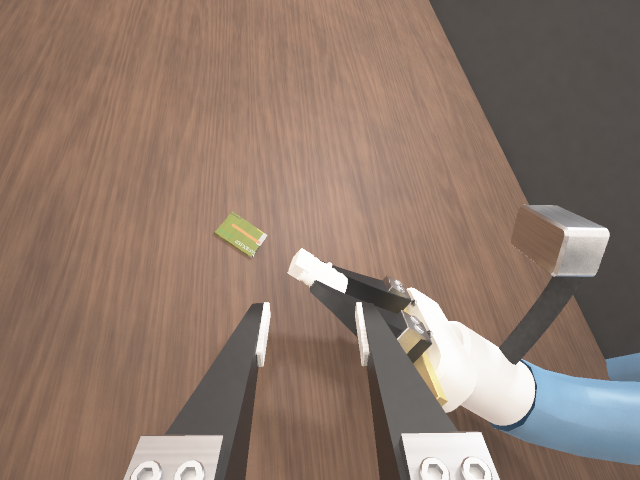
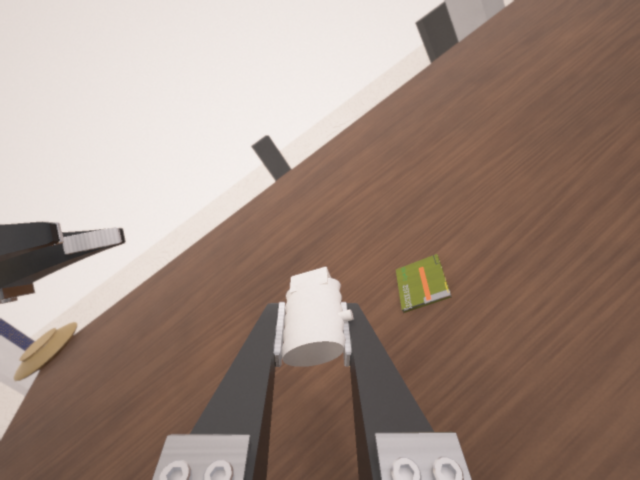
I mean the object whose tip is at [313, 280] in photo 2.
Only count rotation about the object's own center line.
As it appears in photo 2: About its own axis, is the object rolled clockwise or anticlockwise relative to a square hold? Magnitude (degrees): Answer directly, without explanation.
anticlockwise, 20°
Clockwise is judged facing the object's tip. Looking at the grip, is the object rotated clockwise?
yes
